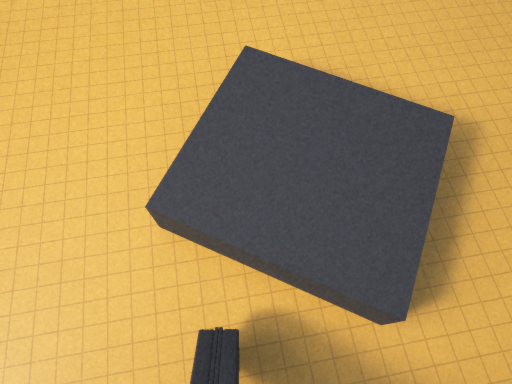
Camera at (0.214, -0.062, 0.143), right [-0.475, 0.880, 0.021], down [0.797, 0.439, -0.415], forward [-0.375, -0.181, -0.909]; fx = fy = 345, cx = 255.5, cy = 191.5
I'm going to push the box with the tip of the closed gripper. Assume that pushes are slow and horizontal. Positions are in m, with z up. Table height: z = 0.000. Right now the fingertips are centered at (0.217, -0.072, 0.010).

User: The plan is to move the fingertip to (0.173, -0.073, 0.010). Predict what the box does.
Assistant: It slides along with almost no turn.

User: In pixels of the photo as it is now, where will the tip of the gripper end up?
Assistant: (274, 235)

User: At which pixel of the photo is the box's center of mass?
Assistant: (306, 171)

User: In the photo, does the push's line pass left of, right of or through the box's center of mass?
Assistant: Through it
